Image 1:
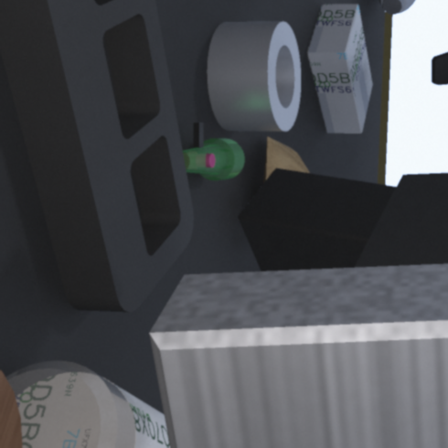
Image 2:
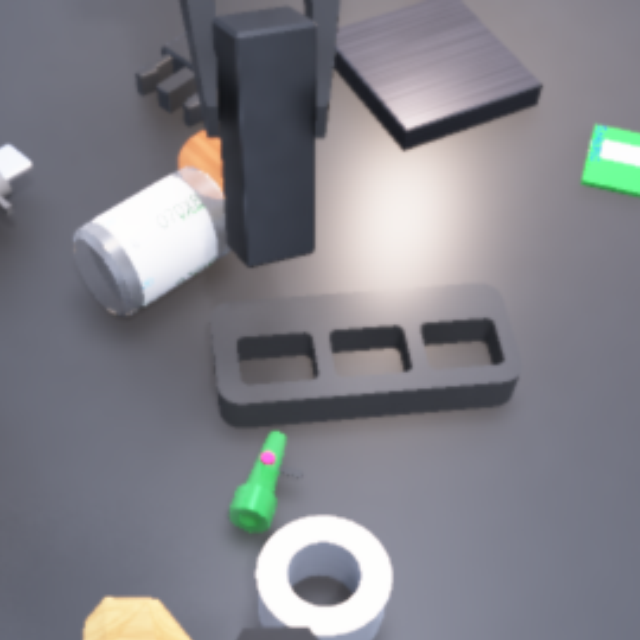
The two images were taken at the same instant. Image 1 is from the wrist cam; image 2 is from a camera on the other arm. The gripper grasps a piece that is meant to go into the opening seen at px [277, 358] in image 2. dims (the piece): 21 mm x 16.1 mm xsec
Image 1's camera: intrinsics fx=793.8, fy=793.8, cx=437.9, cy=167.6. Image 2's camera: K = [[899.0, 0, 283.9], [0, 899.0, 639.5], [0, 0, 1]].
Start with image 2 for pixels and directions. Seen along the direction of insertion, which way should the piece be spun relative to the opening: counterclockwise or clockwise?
It should be spun clockwise.
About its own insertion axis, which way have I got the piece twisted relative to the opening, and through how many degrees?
Counterclockwise, through 17 degrees.
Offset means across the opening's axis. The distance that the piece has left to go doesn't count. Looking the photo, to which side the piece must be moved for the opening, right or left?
Right
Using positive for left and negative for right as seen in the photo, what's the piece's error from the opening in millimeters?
+2.4 mm
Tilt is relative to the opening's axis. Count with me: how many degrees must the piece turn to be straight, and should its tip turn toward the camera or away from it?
16 degrees, away from the camera.
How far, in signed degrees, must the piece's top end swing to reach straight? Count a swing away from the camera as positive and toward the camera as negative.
-16°
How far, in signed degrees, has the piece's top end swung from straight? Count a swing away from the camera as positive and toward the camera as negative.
+16°
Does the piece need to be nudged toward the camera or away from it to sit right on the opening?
Toward it
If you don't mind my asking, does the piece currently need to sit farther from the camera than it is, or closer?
closer
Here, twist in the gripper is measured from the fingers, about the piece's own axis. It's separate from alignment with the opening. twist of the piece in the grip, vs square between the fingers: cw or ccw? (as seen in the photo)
ccw
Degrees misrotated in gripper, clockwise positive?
-21°
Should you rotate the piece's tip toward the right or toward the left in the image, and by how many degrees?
Toward the left, 2°
